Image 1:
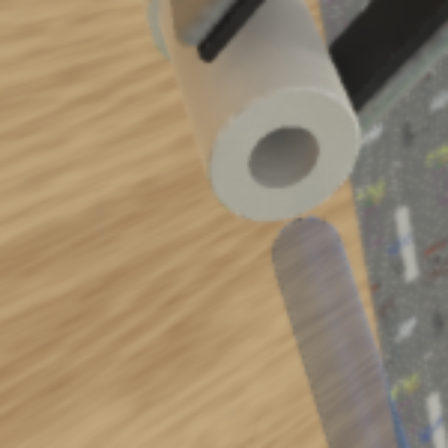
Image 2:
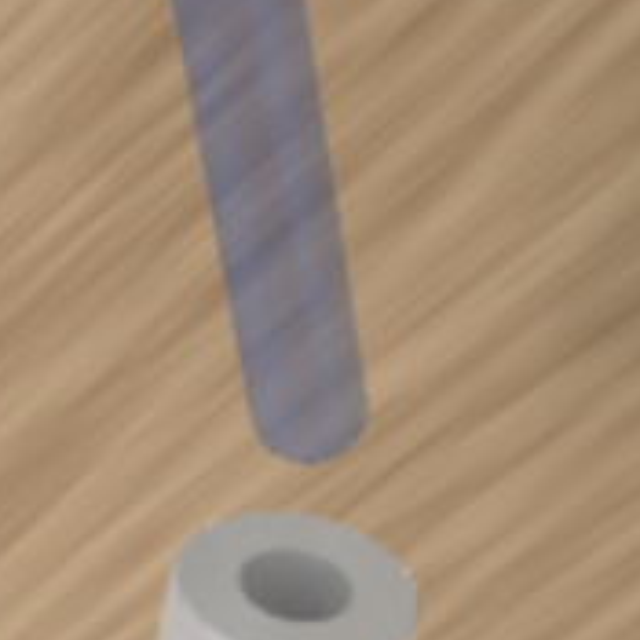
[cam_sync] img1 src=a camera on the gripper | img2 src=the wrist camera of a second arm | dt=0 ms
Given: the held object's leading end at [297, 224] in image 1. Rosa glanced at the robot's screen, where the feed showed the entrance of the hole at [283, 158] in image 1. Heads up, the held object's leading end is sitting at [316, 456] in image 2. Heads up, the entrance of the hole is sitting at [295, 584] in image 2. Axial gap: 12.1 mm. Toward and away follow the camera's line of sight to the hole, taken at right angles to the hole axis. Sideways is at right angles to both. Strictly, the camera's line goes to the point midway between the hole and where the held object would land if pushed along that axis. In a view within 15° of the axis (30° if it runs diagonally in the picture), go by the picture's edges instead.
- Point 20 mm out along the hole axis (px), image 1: [318, 252]
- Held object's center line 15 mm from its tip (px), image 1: [330, 329]
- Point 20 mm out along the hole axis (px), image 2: [349, 385]
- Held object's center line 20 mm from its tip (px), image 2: [275, 217]
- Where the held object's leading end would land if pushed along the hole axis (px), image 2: [286, 571]
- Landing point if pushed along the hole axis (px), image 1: [277, 169]
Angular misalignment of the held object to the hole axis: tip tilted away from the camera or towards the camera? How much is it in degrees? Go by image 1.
21° towards
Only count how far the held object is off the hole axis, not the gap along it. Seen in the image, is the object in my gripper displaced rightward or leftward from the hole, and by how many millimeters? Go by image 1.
Leftward, 1 mm
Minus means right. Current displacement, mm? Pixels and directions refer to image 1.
1 mm
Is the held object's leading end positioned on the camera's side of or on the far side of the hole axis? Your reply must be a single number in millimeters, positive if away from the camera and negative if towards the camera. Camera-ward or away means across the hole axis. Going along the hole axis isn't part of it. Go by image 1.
1
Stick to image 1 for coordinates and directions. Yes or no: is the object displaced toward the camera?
No
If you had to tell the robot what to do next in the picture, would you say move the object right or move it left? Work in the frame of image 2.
I'd say move it right.
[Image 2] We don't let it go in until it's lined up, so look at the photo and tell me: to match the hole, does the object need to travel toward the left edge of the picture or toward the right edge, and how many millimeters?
Toward the right edge, 1 mm
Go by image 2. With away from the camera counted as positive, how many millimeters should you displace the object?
-1 mm
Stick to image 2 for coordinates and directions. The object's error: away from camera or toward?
Away from the camera.
